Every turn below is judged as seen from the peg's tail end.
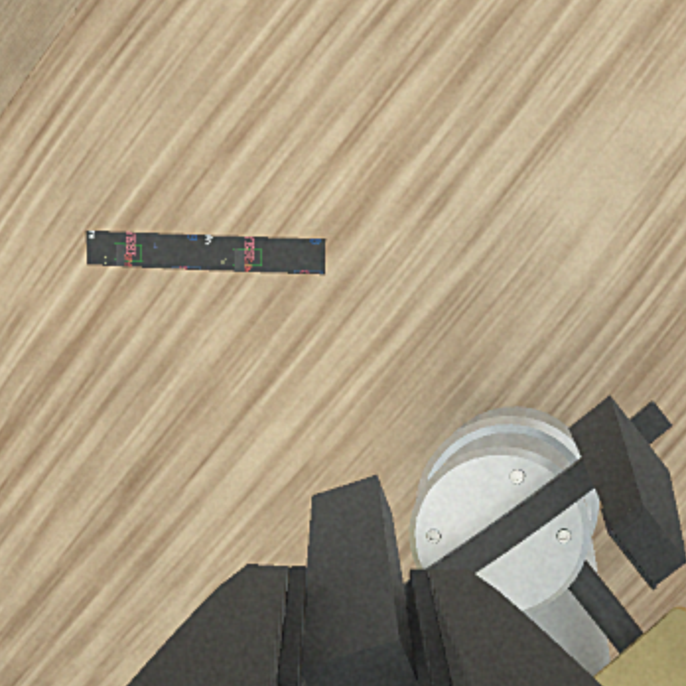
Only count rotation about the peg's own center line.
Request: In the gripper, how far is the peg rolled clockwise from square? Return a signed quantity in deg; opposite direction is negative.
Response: -22
